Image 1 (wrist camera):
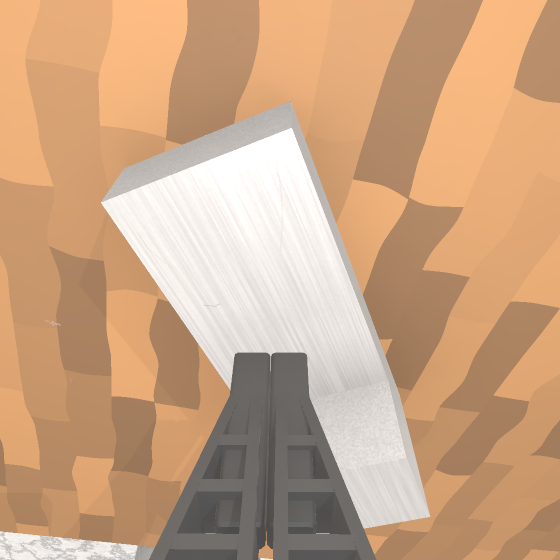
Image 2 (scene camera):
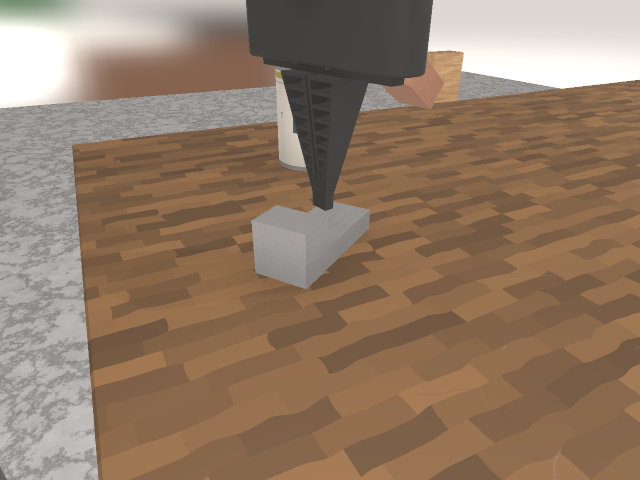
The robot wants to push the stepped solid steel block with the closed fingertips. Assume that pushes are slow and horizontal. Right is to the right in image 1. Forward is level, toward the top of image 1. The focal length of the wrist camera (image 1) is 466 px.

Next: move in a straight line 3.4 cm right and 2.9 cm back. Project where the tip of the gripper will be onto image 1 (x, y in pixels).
(406, 443)

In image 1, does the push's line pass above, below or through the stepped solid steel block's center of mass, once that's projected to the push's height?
Above it

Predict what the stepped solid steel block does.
It slides, and turns clockwise by about 10° (seen from above).
